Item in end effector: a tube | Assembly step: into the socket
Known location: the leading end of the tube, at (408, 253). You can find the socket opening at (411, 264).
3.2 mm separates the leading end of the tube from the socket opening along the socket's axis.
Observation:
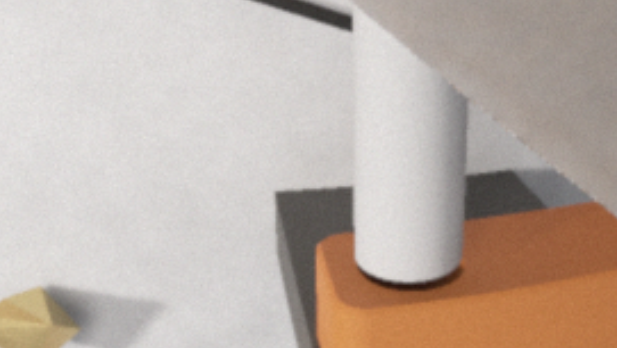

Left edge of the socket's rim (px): (357, 262)
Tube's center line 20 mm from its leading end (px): (409, 177)
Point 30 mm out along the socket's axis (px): (413, 147)
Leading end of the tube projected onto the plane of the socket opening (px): (408, 265)
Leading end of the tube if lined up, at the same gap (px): (411, 252)
